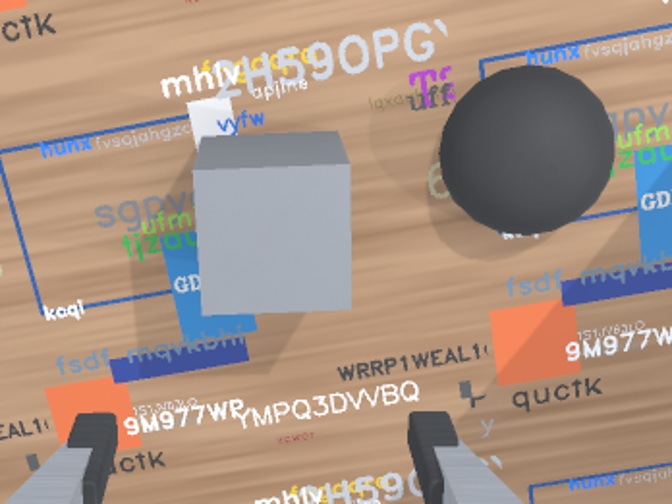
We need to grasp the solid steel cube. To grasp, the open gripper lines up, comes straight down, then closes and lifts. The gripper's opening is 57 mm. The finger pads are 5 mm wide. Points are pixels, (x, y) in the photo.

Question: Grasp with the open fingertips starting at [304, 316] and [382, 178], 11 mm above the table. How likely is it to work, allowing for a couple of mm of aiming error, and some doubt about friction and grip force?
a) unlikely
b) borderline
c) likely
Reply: a
